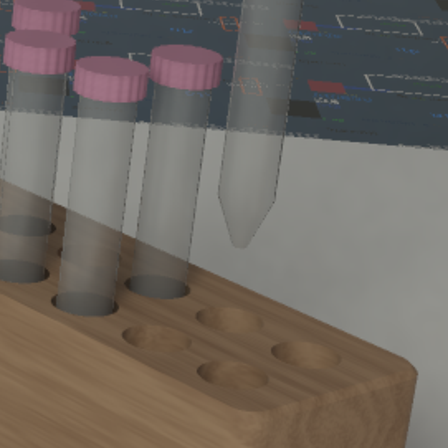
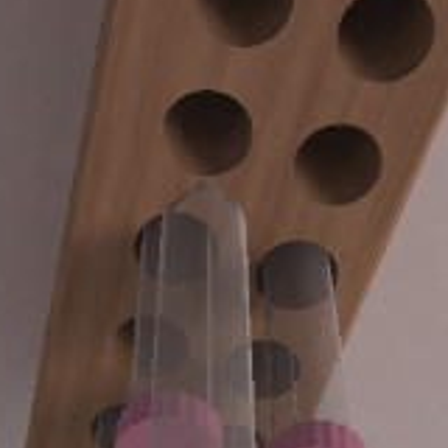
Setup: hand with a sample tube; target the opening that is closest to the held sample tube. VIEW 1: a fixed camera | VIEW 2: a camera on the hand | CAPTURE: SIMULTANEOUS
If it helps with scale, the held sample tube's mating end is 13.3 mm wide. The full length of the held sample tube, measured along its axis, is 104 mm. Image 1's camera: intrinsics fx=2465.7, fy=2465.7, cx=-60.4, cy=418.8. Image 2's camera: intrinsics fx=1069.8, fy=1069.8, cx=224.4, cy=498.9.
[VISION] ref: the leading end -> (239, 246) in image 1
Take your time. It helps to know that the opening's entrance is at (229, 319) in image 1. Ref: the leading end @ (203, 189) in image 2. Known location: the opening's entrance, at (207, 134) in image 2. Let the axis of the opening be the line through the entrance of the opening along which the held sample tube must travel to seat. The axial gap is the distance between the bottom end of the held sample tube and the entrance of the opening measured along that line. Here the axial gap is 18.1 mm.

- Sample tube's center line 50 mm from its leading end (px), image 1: (268, 35)
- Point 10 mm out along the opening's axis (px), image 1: (235, 280)
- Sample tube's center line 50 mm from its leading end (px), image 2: (202, 386)
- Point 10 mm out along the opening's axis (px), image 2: (207, 162)
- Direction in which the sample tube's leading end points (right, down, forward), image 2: [-0.01, -0.72, 0.70]
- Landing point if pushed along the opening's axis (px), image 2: (204, 136)
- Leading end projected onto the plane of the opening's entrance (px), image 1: (229, 318)
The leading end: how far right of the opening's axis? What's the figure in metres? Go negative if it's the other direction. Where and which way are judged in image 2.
-0.0006
